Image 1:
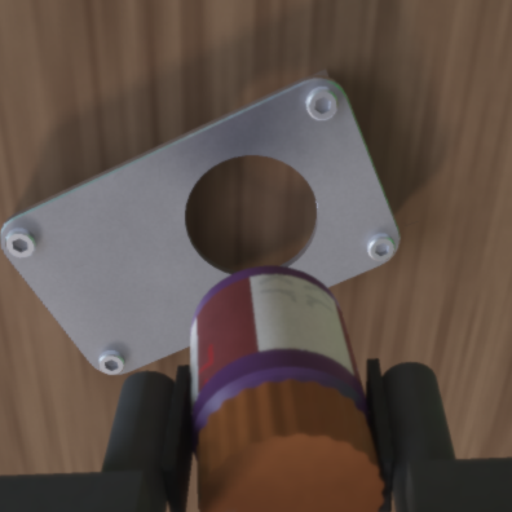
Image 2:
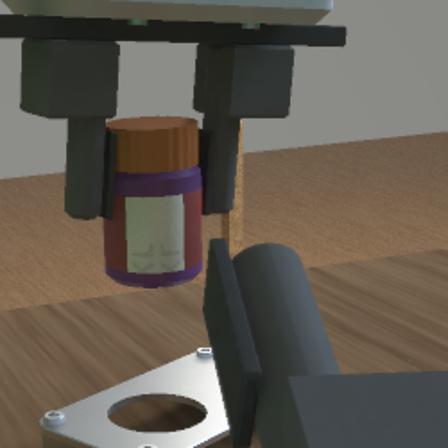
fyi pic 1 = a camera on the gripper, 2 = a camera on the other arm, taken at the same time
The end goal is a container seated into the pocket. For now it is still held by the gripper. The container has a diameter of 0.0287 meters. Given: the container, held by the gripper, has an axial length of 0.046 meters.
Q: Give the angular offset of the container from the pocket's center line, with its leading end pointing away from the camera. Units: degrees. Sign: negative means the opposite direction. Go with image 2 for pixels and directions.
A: 0
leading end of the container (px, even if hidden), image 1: [267, 326]
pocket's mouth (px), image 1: [252, 219]
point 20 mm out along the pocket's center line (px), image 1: [258, 263]
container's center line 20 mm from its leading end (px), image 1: [276, 392]
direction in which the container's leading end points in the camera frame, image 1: [-0.13, -0.63, 0.77]
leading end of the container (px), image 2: [153, 276]
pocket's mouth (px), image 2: [157, 412]
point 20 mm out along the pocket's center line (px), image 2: [155, 351]
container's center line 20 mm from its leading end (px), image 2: [151, 210]
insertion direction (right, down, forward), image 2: [0.05, 0.96, 0.28]
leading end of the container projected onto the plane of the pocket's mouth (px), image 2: [156, 412]
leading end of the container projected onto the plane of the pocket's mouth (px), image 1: [252, 220]
